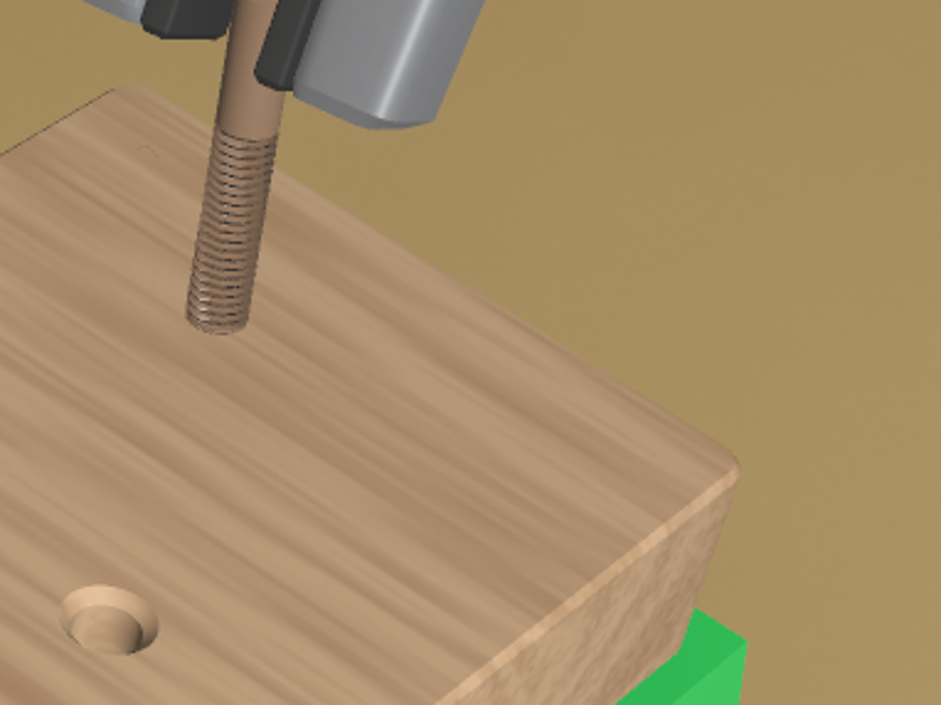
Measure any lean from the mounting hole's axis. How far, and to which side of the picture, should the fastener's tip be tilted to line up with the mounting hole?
3° to the left
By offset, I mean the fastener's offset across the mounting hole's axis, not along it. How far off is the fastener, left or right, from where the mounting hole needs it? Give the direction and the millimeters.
2 mm right
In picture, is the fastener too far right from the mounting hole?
Yes
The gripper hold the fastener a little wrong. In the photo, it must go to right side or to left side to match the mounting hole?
Left side
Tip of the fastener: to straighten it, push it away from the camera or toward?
Away
